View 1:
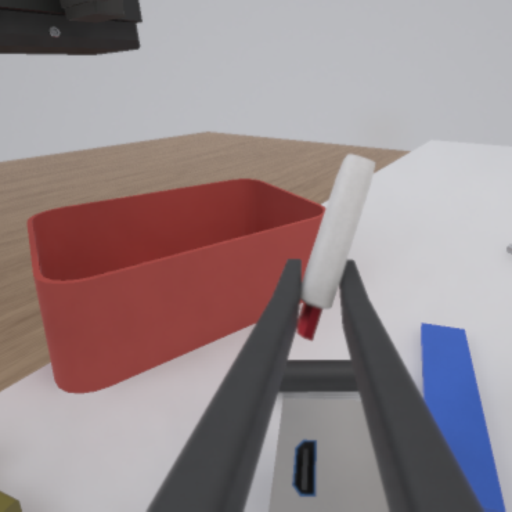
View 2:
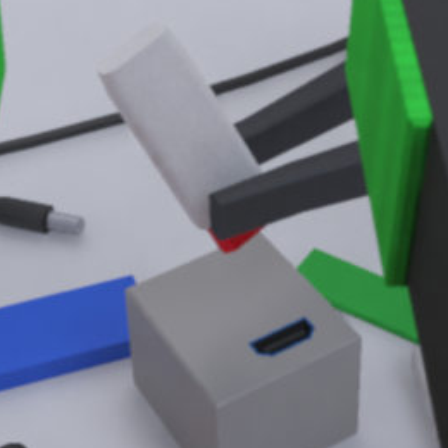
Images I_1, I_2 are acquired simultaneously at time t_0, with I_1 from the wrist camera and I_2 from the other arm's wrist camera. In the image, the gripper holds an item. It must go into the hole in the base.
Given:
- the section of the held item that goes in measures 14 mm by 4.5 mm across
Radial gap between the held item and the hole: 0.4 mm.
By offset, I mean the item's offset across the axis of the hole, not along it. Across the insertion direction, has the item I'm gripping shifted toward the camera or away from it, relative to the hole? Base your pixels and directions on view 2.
It has shifted toward the camera.

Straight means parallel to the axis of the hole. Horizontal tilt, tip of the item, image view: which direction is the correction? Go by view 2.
Left

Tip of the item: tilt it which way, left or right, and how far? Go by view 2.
27° to the left

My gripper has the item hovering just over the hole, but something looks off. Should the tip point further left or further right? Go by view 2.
Further left.

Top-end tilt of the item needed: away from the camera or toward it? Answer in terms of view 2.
The top end needs tilting 4° toward the camera.

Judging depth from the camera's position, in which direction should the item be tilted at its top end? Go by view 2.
Toward the camera's position

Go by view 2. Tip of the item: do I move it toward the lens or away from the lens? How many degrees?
Away from the lens, 4°

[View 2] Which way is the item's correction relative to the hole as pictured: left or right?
Right

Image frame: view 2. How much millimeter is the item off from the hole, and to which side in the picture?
7 mm to the left
